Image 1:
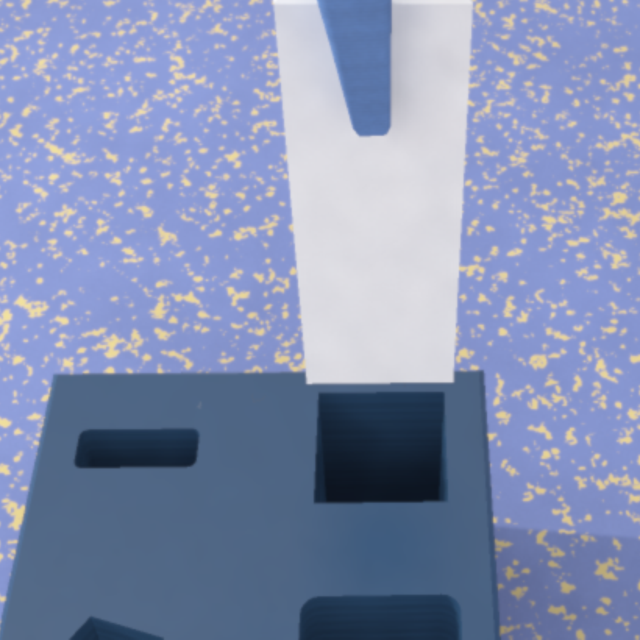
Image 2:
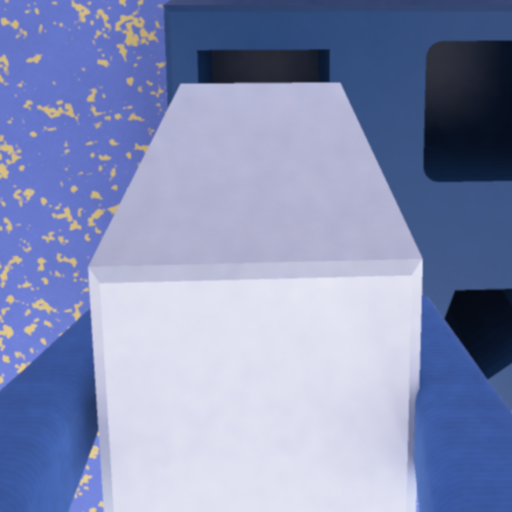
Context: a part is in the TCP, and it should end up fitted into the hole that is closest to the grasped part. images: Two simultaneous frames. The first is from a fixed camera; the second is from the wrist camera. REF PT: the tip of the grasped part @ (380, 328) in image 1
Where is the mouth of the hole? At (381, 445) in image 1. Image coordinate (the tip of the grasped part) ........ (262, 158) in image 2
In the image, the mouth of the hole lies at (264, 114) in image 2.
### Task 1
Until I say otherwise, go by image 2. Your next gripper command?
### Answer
It's lined up and straight, so slide it straight in.
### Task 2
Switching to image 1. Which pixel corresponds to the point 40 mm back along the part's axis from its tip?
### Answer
(377, 151)
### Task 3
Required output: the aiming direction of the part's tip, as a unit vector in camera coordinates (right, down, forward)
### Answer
[-0.03, 0.68, 0.73]
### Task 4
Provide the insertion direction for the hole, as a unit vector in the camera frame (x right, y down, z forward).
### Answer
[-0.03, 0.68, 0.73]
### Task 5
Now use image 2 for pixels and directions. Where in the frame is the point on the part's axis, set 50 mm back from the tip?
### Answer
(261, 285)
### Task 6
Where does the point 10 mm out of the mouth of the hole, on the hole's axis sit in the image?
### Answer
(264, 126)
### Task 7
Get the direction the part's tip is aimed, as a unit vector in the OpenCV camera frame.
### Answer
[-0.08, -0.25, 0.97]
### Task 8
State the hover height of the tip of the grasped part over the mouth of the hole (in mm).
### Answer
34 mm
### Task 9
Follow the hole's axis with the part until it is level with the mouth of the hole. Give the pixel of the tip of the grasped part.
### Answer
(263, 114)
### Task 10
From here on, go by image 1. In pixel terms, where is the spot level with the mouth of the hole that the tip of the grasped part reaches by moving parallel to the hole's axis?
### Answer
(381, 444)
